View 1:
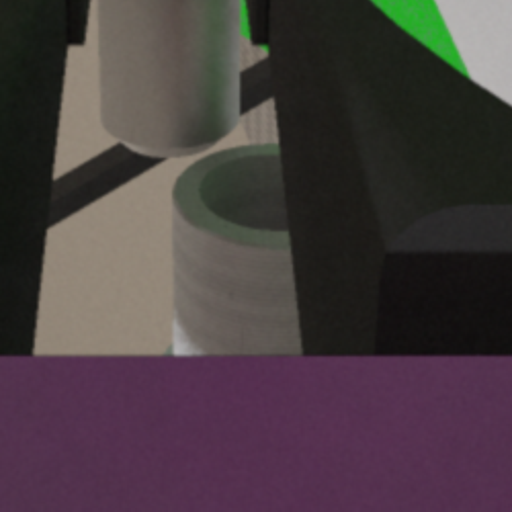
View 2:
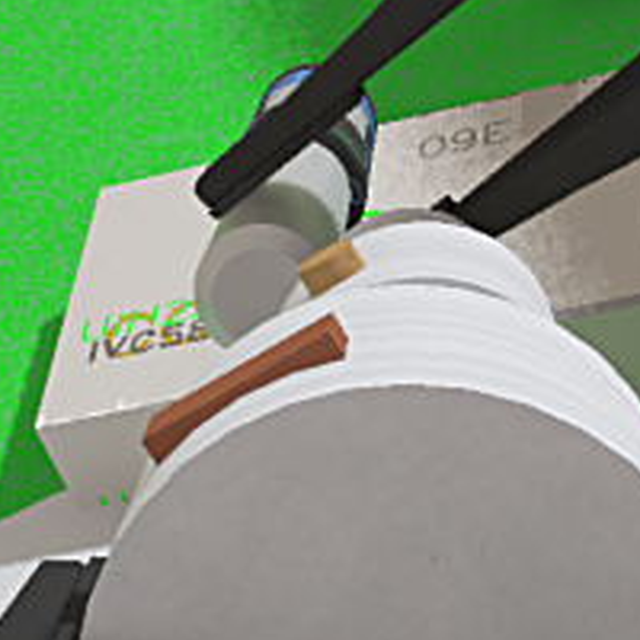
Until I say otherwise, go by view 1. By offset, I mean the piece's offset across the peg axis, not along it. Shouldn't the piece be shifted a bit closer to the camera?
No
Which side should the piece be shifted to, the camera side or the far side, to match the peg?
The far side, 10.9 mm.
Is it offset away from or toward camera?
Toward
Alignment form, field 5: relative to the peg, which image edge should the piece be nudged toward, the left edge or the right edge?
Left edge
